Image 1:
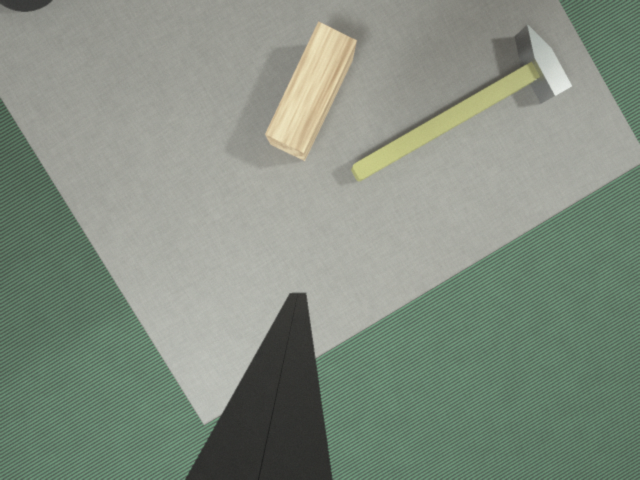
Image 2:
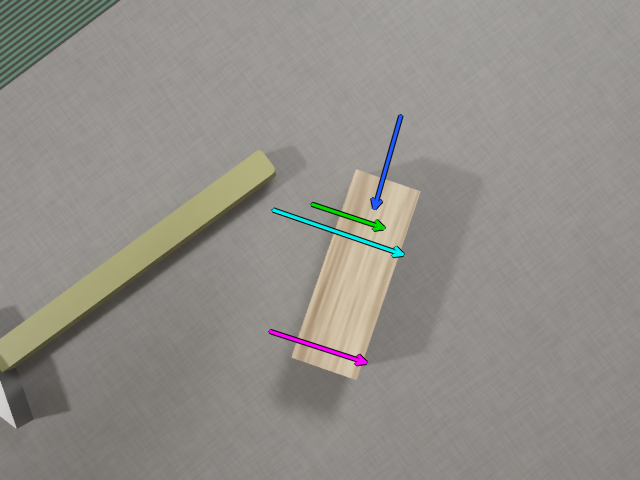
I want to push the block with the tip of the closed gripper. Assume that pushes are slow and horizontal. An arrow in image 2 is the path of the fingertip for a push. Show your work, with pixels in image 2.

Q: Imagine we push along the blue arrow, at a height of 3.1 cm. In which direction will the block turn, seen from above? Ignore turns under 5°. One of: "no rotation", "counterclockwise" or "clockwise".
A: Center of mass: (354, 273)
Path: (400, 116) to (374, 207)
The line of the push goes through the center of mass.
That leaves almost no lever to turn it.
Answer: no rotation
